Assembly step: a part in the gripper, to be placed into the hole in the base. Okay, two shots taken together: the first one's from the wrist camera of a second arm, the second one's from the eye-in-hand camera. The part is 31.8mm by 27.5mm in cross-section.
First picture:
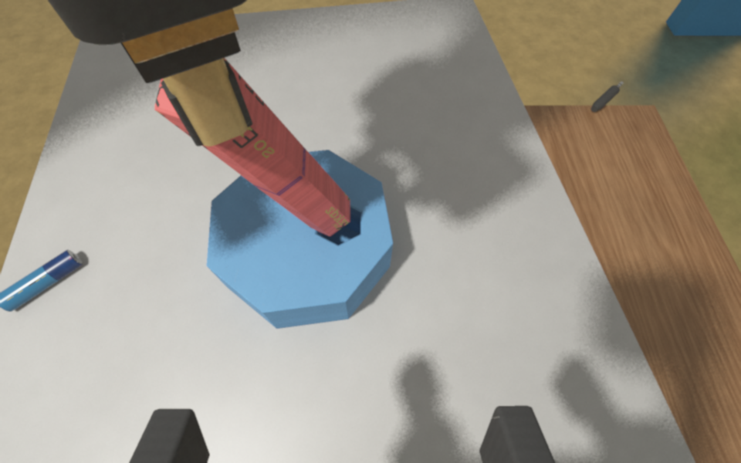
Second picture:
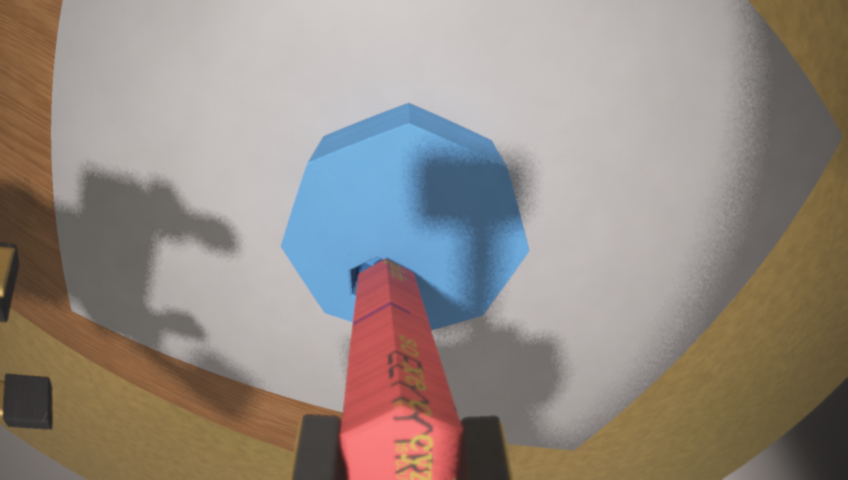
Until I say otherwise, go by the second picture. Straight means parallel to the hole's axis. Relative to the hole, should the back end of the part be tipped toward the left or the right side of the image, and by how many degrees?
Toward the left side, 2 degrees

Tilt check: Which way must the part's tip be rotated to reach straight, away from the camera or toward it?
The tip must be rotated 20° toward the camera.

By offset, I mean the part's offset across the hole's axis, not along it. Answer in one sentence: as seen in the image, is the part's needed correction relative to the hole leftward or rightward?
Its needed correction is leftward.

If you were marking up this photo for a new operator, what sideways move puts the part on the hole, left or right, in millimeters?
Left, 4.3 mm

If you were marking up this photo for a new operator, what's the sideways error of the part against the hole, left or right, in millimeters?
Right, 4.3 mm

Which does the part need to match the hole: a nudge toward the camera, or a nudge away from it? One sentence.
It needs a nudge away from the camera.
